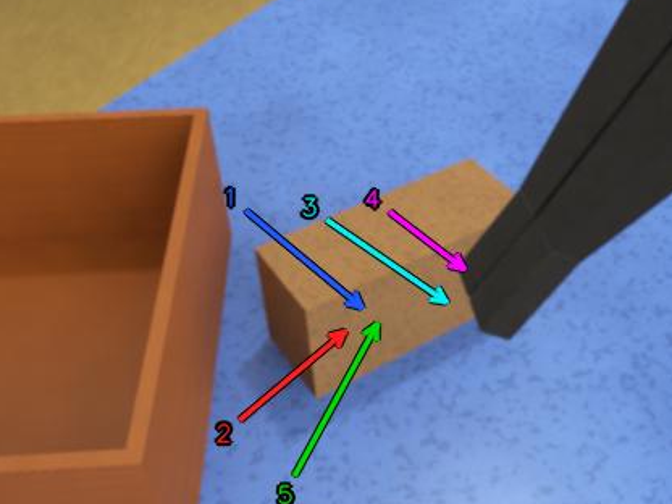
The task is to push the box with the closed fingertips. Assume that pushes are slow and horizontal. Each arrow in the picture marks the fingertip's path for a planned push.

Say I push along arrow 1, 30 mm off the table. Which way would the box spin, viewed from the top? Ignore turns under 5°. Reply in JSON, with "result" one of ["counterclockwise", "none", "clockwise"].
{"result": "counterclockwise"}
